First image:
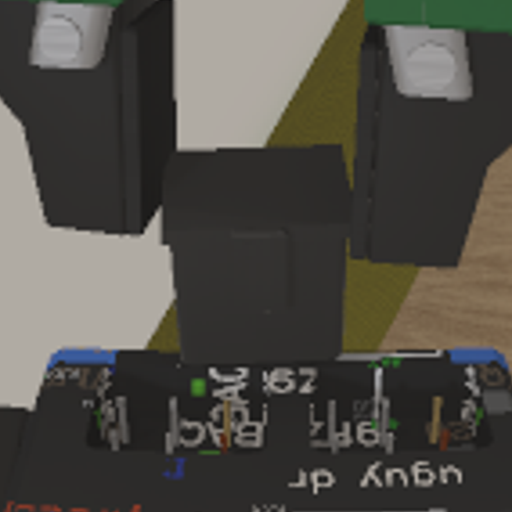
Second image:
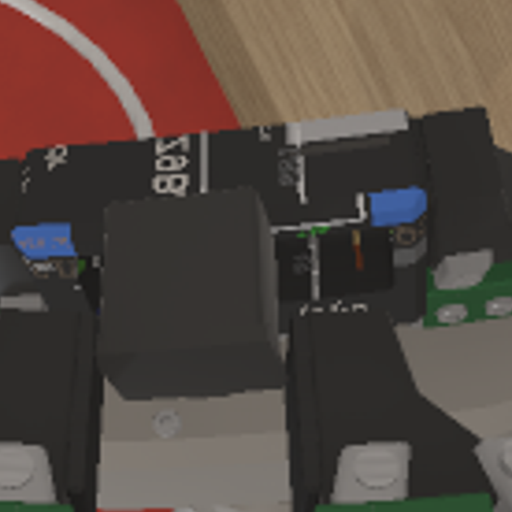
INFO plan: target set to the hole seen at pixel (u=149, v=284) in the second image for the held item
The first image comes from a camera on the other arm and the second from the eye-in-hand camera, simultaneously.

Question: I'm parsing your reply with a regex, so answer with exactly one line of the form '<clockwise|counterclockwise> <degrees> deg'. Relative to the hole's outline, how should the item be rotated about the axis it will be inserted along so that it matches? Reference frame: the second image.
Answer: clockwise 3.2 deg
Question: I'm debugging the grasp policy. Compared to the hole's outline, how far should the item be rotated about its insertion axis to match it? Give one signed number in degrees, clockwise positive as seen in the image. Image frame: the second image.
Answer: 3.2°
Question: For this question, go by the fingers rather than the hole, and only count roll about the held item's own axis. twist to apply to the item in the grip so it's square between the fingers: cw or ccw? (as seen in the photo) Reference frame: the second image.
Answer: cw
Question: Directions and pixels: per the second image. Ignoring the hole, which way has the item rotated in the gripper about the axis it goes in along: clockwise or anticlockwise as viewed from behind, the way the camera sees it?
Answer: anticlockwise
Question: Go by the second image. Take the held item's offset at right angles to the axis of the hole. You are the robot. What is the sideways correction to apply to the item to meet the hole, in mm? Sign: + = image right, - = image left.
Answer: -5.3 mm
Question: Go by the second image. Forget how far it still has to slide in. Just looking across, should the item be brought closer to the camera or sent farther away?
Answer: farther away
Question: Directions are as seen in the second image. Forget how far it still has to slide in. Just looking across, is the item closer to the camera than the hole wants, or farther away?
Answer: closer
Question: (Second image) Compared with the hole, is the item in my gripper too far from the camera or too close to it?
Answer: It's too close to the camera.
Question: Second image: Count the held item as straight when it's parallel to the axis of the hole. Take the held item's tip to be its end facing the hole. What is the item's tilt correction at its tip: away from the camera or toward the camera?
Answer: The tip needs 8.3° away from the camera.
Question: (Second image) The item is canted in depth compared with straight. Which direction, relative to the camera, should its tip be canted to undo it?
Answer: Away from the camera
